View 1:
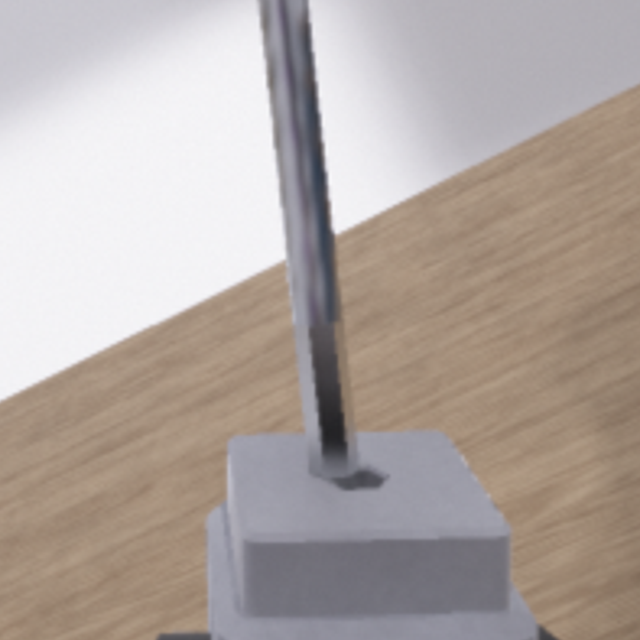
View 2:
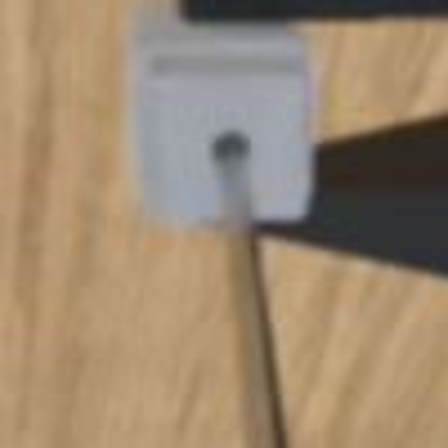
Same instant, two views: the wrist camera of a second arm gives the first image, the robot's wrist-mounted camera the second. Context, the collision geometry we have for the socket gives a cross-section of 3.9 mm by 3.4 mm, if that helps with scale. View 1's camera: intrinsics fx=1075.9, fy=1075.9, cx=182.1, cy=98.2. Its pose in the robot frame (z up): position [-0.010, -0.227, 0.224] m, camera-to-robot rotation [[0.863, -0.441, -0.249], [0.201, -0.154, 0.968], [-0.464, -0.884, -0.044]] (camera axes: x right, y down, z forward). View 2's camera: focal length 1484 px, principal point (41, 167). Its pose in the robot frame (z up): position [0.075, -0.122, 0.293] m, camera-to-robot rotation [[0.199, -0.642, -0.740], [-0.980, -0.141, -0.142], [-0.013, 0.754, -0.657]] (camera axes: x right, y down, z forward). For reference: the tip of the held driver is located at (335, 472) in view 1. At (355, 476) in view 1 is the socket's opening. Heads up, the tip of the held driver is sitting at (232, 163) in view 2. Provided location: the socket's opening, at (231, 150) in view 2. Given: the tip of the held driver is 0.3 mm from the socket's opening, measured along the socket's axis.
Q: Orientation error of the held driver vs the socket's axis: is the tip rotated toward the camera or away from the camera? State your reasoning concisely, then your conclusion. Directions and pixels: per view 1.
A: If it were straight, the held driver would be seen about 66° from end-on
It's seen about 70° from end-on
Its rear end leans 70 - 66 = 4° away from the camera, so its tip points toward the camera
Answer: Toward

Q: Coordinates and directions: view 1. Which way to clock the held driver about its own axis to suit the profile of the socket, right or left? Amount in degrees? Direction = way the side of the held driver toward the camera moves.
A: Unclear from this view: somewhere between 22 degrees left and 8 degrees right. I'd look again from closer, or from another side.

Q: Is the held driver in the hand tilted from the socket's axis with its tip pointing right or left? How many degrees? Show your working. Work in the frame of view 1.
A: Tip at (335, 472)
20 mm back along its center line: (301, 166)
If it were straight, that would be at (334, 166)
The difference has a component of 33.5 px left
At about 15.76 px/mm, that's 33.5 / 15.76 = 2.1 mm
Its rear end leans asin(2.1 / 20) = 6° that way, so its tip points right
Answer: Right, 6 degrees
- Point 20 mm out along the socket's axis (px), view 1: (355, 170)
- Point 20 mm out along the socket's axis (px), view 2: (259, 233)
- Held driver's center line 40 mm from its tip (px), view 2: (260, 407)
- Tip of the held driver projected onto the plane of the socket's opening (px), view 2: (231, 162)
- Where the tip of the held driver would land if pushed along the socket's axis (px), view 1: (335, 477)

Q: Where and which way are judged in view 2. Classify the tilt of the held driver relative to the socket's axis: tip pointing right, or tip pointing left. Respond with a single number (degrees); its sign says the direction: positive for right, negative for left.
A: +5

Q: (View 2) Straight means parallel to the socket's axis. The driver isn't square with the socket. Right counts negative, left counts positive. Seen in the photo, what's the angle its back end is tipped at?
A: 5°
